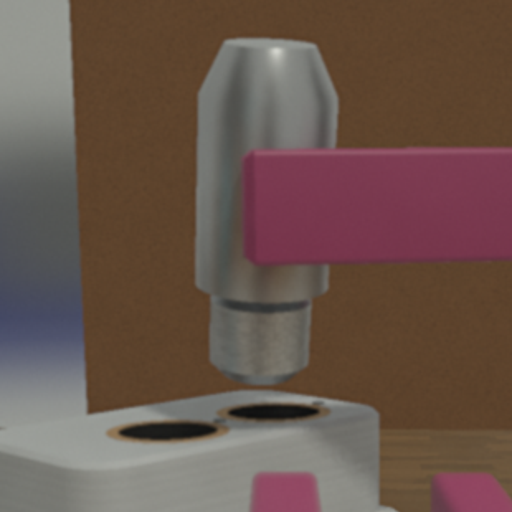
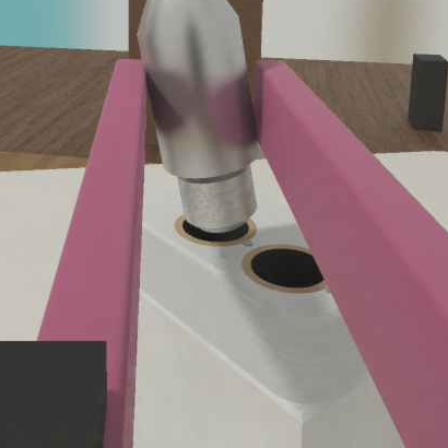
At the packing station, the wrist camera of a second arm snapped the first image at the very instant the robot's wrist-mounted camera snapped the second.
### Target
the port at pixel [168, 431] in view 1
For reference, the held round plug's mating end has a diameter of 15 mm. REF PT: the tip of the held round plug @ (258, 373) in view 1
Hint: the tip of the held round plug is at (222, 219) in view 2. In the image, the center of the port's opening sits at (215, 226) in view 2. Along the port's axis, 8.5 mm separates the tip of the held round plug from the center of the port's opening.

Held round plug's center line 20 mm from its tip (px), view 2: (206, 128)
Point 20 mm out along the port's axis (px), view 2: (217, 143)
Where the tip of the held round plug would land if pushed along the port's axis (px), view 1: (259, 427)
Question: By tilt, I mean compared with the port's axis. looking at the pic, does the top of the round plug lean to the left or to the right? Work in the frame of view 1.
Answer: right
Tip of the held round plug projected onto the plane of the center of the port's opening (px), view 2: (221, 257)
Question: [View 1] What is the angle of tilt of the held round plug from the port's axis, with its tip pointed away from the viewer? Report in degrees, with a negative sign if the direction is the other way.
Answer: 10.8
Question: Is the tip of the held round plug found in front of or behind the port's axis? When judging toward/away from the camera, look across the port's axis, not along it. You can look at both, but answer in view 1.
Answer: Behind
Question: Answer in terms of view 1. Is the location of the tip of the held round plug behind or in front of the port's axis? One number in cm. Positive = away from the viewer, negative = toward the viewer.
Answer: 0.1
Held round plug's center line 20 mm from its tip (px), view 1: (263, 244)
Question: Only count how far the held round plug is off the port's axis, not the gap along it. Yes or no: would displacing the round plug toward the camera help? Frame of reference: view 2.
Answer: No
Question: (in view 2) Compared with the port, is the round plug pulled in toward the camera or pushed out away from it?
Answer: Pulled in
